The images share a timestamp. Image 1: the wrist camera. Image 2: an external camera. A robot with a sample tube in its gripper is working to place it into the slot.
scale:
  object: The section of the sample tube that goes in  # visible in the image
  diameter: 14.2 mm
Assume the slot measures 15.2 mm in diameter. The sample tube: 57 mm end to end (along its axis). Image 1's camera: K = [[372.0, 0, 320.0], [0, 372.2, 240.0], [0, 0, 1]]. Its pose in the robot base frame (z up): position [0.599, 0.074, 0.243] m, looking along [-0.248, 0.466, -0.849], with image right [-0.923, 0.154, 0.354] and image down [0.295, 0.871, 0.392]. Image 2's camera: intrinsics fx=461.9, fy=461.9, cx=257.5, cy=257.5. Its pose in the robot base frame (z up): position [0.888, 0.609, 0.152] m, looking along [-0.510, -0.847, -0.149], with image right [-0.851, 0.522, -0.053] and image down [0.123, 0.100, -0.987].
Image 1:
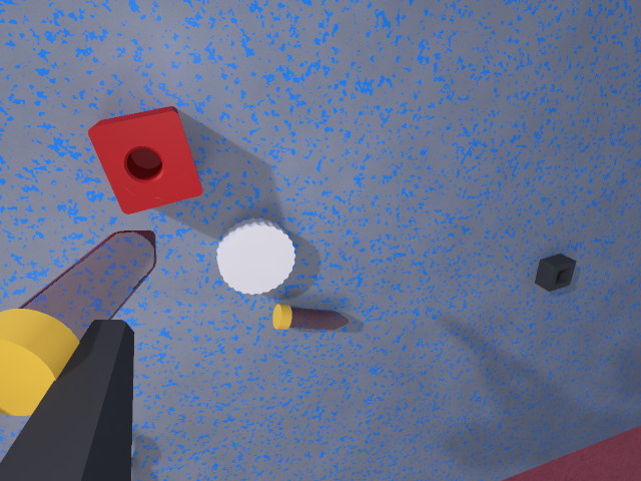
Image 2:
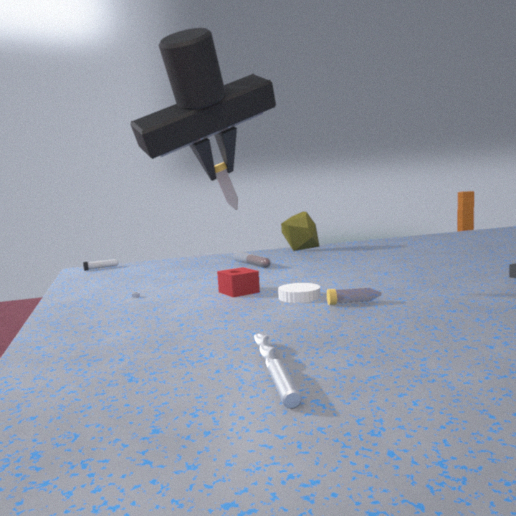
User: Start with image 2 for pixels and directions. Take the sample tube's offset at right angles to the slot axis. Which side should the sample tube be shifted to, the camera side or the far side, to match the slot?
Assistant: The far side, 3.4 mm.
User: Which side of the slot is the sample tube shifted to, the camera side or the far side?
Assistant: The camera side, 3.4 mm.
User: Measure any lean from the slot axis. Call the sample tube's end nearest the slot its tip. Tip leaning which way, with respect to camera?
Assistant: Away from the camera.
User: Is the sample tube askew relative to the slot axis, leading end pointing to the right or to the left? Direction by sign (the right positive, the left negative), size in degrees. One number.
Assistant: +19.5
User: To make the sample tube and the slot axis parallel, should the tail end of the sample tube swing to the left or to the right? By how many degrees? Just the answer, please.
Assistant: 19.5° right
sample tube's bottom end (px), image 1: (149, 235)
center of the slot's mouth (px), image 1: (144, 165)
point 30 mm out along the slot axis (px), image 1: (141, 181)
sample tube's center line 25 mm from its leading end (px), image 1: (106, 277)
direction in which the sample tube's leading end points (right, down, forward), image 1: [0.00, -0.42, 0.91]
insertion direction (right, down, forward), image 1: [-0.35, -0.39, 0.85]
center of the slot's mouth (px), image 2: (236, 271)
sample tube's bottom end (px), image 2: (236, 209)
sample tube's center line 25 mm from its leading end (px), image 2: (228, 190)
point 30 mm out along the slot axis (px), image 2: (234, 247)
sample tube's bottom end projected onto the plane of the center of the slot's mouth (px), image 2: (240, 271)
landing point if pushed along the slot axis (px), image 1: (155, 174)
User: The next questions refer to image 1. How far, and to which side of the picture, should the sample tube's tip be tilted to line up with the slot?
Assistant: 20.7° to the left
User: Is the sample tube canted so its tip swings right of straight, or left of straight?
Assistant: Right
